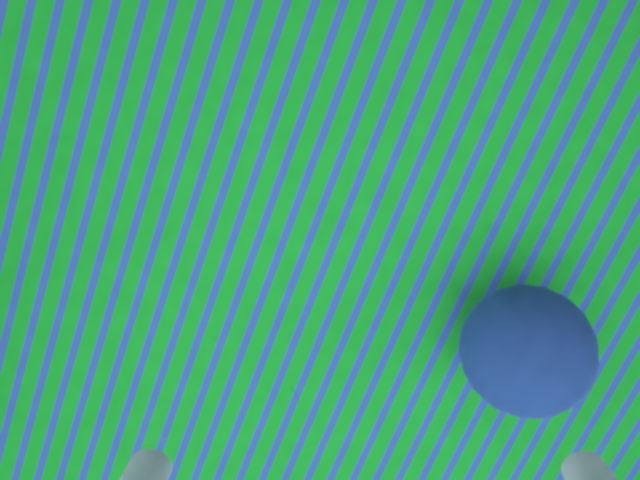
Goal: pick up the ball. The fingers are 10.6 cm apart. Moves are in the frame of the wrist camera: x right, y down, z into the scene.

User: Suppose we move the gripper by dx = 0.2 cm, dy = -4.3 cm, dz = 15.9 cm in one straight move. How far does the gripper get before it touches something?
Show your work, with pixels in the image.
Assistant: Path of the gripper's tip: (365, 465) to (346, 273)
Height above the table: 18.6 cm to 2.1 cm
Nothing is in the way.
Answer: All the way

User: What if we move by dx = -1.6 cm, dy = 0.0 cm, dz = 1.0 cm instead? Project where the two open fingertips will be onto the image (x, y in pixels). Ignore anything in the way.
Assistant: (125, 450) and (489, 452)

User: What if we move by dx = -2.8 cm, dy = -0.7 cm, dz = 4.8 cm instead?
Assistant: (129, 390) and (423, 391)
